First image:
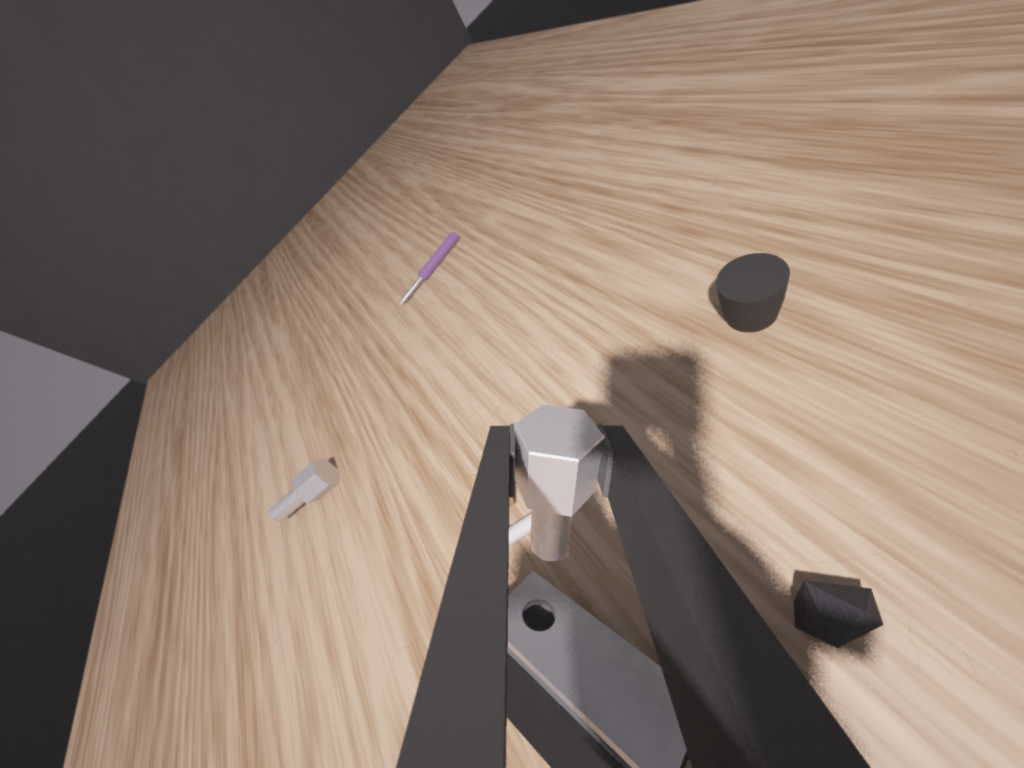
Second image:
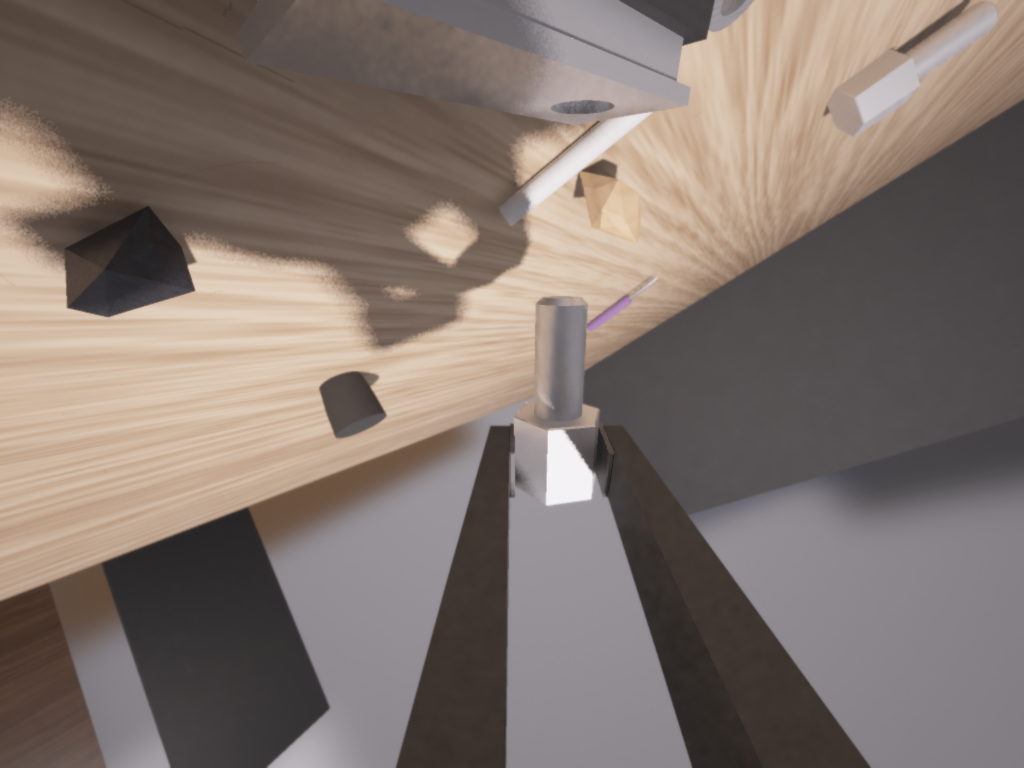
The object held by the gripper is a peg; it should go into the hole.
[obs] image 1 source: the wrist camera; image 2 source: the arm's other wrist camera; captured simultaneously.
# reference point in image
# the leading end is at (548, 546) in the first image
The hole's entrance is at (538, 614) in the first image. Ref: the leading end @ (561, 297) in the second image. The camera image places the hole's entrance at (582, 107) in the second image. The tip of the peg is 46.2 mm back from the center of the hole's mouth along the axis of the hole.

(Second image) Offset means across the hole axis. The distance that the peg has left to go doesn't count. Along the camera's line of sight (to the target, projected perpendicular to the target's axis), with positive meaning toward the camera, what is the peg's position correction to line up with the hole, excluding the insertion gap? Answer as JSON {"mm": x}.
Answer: {"mm": -3.8}
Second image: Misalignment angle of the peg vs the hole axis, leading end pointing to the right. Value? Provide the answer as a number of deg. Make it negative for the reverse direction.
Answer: -1.6
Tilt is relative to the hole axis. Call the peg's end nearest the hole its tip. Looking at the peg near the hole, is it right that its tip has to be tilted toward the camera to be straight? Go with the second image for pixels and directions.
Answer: Yes
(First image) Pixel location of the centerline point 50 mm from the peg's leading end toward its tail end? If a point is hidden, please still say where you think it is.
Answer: (556, 456)
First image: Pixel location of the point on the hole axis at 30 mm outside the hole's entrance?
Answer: (540, 567)
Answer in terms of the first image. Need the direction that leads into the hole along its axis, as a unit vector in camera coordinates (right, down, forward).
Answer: [0.00, 0.92, 0.39]
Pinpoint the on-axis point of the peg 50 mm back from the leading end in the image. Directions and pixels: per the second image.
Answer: (556, 450)
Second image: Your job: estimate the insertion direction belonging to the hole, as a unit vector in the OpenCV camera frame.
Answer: [0.00, -0.89, -0.45]
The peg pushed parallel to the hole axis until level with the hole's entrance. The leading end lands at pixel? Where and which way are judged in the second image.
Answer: (573, 104)
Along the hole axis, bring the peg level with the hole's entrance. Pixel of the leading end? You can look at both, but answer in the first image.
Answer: (545, 621)
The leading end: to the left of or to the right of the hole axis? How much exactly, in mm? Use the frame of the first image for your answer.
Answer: right, 3.1 mm
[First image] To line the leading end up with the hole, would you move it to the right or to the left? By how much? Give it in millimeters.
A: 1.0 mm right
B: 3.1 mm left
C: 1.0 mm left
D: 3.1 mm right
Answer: B
